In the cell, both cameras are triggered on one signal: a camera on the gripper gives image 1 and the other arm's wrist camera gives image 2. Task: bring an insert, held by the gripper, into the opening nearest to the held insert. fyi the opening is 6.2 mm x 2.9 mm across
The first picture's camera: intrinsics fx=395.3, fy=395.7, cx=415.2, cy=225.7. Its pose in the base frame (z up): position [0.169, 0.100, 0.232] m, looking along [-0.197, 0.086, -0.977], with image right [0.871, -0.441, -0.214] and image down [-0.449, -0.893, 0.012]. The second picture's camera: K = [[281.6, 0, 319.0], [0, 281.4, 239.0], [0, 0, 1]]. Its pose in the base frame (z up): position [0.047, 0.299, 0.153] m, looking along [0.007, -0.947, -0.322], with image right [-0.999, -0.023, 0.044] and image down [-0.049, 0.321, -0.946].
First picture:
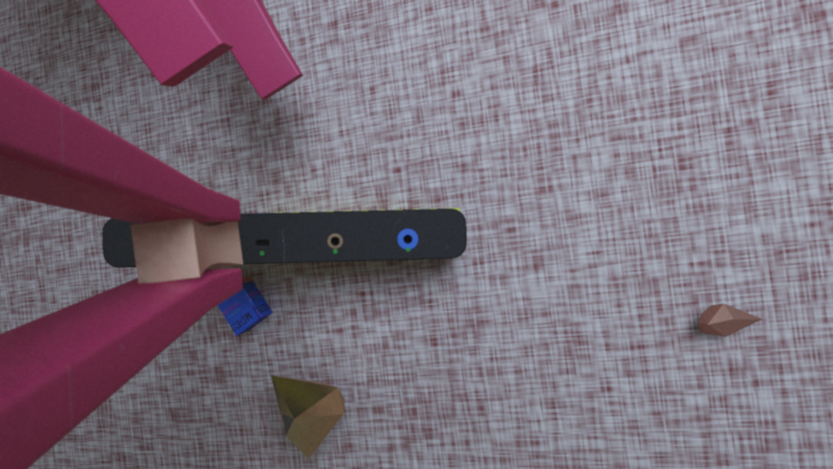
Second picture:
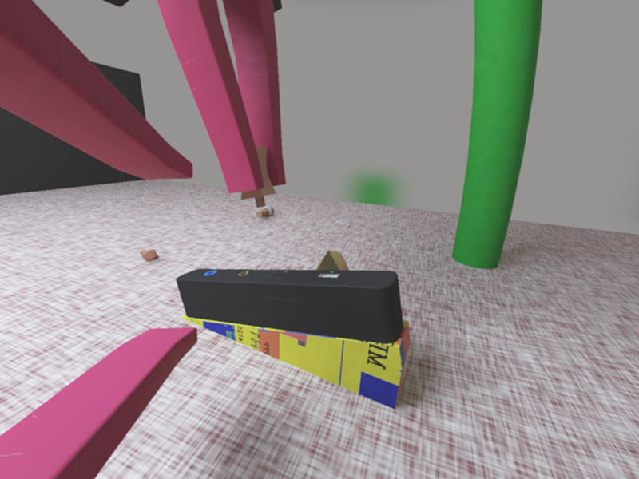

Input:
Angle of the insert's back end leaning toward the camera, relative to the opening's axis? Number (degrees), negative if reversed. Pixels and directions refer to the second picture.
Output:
-1
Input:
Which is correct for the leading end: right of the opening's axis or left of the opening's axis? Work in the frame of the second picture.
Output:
Left
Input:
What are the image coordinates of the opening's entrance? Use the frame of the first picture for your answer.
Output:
[262, 243]
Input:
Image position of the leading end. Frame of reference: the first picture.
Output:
[224, 242]
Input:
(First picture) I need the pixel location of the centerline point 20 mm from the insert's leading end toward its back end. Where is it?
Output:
[193, 247]
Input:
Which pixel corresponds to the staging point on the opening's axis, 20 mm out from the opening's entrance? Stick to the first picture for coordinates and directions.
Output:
[243, 245]
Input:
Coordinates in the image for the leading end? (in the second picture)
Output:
[261, 206]
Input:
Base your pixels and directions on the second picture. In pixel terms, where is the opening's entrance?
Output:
[282, 274]
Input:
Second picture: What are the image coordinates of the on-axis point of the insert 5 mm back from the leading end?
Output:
[259, 198]
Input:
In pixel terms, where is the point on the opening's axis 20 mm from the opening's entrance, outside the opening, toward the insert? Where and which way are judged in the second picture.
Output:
[276, 244]
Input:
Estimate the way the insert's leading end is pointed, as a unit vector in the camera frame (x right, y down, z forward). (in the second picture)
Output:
[0.17, 0.97, 0.20]
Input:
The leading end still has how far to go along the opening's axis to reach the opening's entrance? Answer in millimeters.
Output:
44 mm
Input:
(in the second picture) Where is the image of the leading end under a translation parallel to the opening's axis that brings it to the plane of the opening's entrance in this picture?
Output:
[275, 275]
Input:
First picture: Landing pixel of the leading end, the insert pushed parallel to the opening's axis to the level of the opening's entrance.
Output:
[270, 238]
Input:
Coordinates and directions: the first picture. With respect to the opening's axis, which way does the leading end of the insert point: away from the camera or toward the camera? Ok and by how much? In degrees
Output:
Away, 1°
